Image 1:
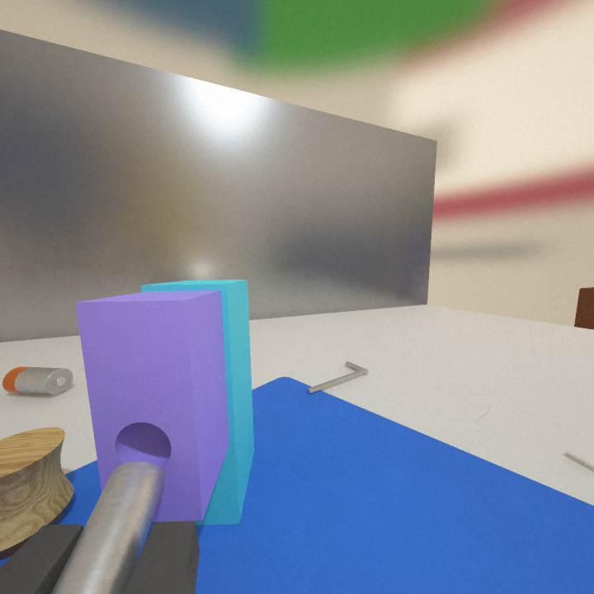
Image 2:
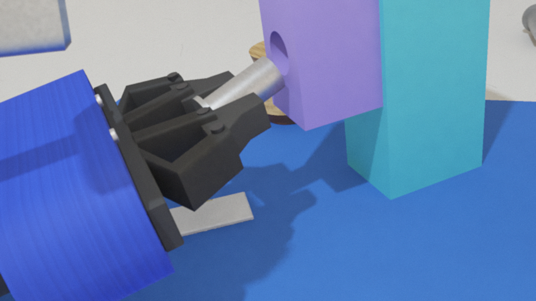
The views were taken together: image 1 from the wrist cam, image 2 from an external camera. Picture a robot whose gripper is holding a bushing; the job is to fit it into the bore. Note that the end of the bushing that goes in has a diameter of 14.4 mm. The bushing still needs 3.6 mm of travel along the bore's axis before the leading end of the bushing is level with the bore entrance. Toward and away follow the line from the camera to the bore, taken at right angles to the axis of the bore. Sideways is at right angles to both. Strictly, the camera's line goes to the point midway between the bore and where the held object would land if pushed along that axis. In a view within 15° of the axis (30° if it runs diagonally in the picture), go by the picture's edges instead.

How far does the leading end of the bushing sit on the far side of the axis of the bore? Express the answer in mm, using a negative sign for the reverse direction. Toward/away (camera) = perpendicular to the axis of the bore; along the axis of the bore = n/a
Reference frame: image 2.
2.1

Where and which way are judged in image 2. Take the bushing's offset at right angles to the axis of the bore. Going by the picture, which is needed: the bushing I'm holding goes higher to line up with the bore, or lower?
higher

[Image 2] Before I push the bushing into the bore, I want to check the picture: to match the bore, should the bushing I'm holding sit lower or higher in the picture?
higher

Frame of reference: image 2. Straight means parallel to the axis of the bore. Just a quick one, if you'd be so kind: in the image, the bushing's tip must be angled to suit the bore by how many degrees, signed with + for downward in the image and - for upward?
+20°

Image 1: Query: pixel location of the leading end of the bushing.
x=138, y=476

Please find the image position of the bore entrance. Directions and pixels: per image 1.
x=143, y=447

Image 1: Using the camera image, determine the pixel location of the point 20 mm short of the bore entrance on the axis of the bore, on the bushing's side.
x=88, y=513

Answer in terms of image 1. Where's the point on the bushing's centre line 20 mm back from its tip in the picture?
x=99, y=574

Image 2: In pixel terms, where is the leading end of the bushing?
x=273, y=72

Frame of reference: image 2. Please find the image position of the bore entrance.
x=279, y=53

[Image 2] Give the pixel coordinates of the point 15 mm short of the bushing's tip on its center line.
x=242, y=94

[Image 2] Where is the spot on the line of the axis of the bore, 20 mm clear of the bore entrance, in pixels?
x=229, y=66

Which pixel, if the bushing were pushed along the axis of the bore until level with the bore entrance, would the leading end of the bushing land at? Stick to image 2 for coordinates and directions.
x=281, y=69

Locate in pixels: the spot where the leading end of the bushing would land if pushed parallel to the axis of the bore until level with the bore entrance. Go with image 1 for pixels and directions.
x=146, y=466

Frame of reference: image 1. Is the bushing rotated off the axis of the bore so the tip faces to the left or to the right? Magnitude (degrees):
Left, 17 degrees

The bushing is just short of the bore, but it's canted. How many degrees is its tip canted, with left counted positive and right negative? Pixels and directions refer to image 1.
+17°
